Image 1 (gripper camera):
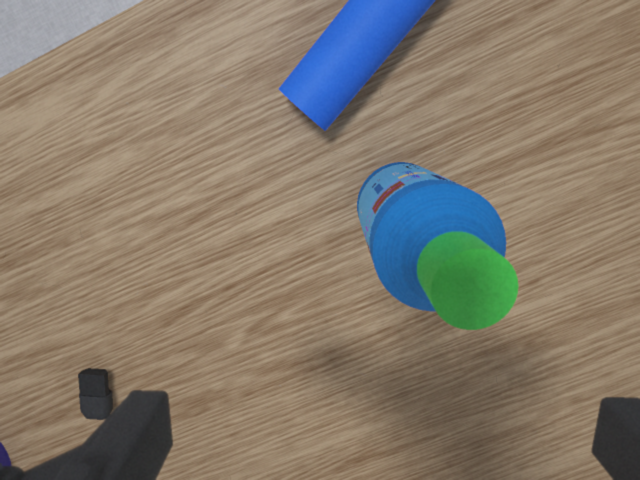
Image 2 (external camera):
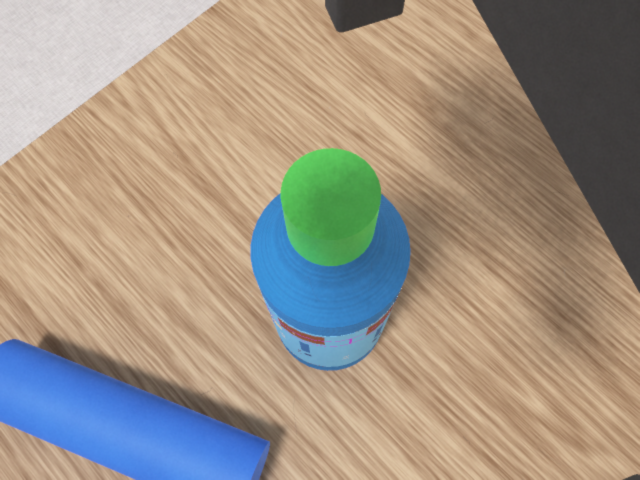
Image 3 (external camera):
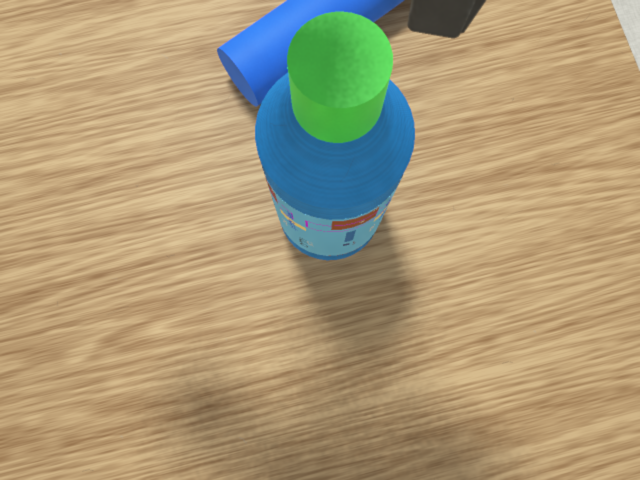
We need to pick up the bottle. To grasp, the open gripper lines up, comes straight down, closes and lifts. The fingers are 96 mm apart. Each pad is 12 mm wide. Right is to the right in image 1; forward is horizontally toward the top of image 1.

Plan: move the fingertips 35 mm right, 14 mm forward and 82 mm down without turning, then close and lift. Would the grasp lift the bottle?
Yes.

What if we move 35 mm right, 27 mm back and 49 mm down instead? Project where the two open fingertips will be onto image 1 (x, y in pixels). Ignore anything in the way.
(325, 396) and (602, 400)

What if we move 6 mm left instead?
(146, 418) and (568, 424)

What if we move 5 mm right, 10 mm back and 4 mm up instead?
(189, 468) and (617, 475)
